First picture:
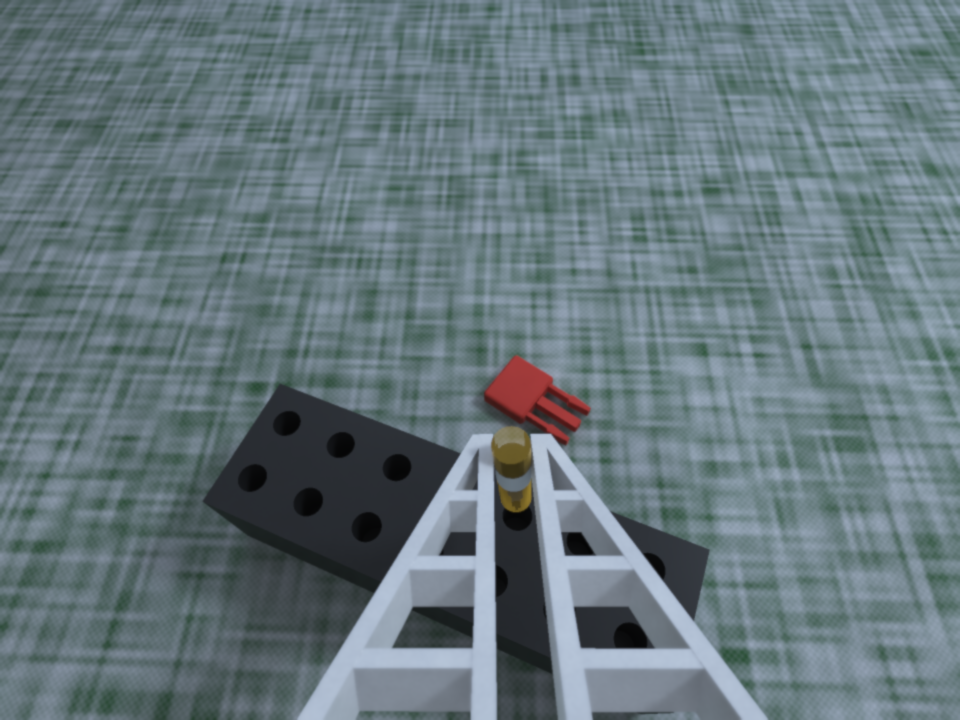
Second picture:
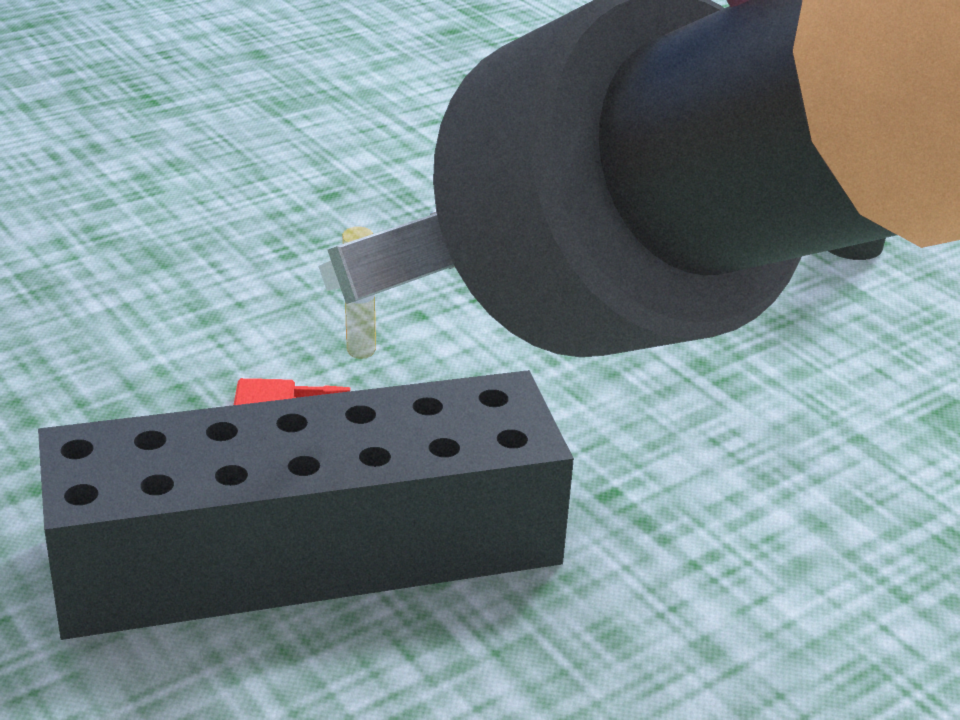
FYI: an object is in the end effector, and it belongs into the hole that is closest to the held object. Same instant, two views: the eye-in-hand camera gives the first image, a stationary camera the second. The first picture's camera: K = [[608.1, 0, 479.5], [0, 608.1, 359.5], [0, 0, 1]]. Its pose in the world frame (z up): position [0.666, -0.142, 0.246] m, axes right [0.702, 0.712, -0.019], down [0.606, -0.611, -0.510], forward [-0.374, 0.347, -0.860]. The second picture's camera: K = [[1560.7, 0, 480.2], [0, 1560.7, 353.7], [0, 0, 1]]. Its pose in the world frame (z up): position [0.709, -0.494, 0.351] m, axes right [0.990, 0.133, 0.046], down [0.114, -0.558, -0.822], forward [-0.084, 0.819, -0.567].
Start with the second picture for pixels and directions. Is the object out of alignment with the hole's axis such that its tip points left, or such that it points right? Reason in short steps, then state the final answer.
Tip at (361, 350)
30 mm back along its center line: (359, 272)
If it were straight, that would be at (361, 269)
The difference has a component of 2.7 px left
At about 3.32 px/mm, that's 2.7 / 3.32 = 0.8 mm
Its top leans asin(0.8 / 30) = 2° that way, so its tip points right
Final answer: Right

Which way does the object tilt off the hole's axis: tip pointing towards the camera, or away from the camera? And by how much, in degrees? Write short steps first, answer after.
If it were straight, the object would be seen about 55° from end-on
It's seen about 52° from end-on
Its top leans 55 - 52 = 3° towards the camera, so its tip points away from the camera
Final answer: 3° away

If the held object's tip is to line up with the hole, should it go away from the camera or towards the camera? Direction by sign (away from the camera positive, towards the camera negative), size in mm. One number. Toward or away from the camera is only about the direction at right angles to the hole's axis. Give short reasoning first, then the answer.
The second picture: tip at (361, 350), hole at (360, 414)
The first picture: tip at (515, 497), hole at (517, 515)
Let g be the gap along the axis, d the offset away from the second picture's camera, and s the offset to the right in the second picture
s ≈ 0.2 mm
In the second picture it looks 20.1 mm out along the axis: 0.8 g + 0.6 d = 20.1
In the first picture it looks 5.2 mm out along the axis: 0.28 g + 0.86 d - 0.42 s = 5.2
Solving: g = 27.1 mm, d = -2.7 mm
Final answer: 2.7
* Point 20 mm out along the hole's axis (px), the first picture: (519, 496)
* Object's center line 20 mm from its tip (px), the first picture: (513, 476)
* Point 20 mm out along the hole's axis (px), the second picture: (360, 364)
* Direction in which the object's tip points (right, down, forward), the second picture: [-0.02, 0.78, 0.62]
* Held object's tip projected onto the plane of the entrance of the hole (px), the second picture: (361, 419)
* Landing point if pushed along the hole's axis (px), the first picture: (513, 523)
